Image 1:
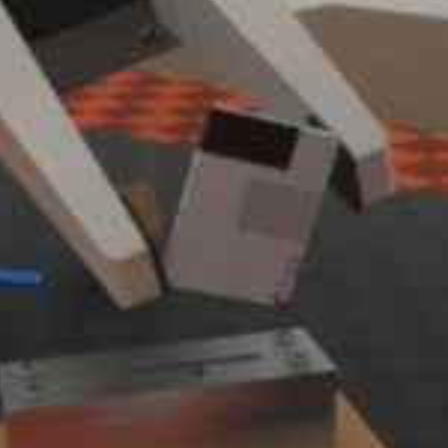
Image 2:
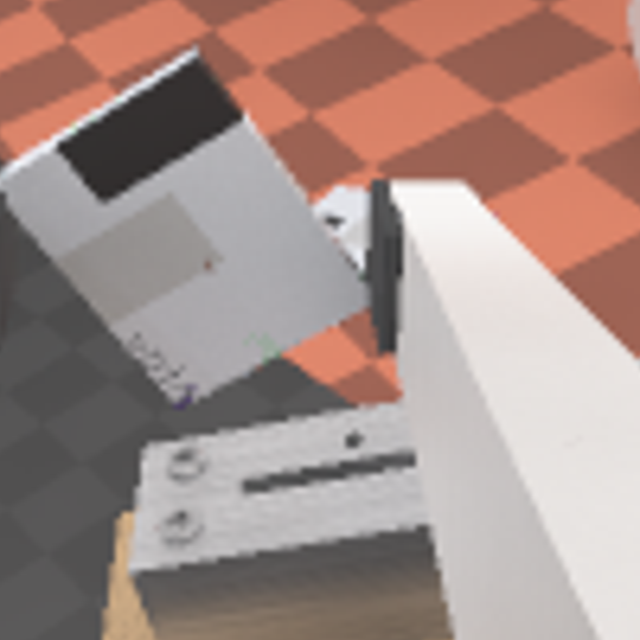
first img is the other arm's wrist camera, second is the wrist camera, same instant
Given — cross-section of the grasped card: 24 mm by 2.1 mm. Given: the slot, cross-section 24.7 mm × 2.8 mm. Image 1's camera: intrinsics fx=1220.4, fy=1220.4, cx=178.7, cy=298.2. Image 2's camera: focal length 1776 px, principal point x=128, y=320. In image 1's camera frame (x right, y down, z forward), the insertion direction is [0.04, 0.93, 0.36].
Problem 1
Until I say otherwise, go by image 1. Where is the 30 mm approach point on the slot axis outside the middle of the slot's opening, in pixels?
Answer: x=188, y=206
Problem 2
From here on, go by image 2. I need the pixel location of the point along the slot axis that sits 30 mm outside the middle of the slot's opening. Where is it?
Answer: x=282, y=234
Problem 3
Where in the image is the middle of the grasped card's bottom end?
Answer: x=276, y=351
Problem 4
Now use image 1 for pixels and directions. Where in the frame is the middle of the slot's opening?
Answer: x=194, y=364
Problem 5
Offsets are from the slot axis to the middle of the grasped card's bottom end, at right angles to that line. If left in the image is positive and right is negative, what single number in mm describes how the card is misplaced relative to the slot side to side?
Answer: -5 mm
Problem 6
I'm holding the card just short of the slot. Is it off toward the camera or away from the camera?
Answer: It's off toward the camera.
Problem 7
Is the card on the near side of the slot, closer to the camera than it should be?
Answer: Yes
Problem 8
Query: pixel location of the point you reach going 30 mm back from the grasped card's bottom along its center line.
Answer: x=273, y=131
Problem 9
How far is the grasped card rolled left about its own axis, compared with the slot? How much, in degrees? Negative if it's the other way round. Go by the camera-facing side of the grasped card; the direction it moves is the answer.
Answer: -3
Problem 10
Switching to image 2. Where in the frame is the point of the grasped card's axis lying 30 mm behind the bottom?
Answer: x=103, y=133
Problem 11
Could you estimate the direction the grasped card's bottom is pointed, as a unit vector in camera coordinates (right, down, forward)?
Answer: [0.58, 0.70, 0.42]
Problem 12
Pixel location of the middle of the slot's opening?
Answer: x=354, y=468
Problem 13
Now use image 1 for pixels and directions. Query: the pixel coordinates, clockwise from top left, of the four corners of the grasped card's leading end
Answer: x=157, y=280, x=281, y=303, x=285, y=307, x=160, y=284
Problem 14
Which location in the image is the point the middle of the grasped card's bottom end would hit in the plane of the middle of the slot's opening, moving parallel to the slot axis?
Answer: x=224, y=367
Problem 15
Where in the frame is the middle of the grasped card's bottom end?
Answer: x=222, y=294
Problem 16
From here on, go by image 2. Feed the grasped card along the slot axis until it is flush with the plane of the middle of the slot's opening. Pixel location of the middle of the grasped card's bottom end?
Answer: x=310, y=456
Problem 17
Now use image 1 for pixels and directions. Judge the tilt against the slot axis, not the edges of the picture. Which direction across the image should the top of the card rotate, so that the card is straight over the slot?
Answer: Left
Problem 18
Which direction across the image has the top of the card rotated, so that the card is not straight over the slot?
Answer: Right
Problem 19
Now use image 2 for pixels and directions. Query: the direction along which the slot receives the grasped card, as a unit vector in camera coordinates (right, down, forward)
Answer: [0.30, 0.79, 0.54]
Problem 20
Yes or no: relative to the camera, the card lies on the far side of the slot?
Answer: Yes
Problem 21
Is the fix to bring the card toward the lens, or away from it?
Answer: Toward the lens, 4 mm.
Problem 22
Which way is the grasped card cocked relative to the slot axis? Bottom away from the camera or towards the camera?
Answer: towards
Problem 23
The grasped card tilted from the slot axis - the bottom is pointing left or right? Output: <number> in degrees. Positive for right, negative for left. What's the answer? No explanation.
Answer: 18
